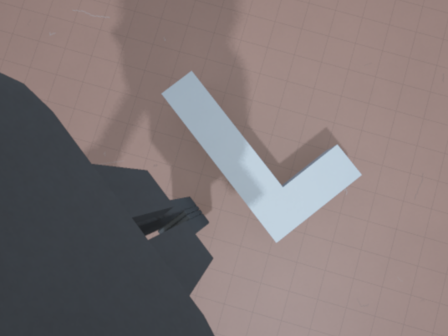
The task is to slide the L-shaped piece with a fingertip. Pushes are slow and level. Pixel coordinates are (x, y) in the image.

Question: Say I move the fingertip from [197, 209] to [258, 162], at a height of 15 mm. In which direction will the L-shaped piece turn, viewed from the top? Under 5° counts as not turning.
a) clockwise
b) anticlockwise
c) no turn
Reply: c
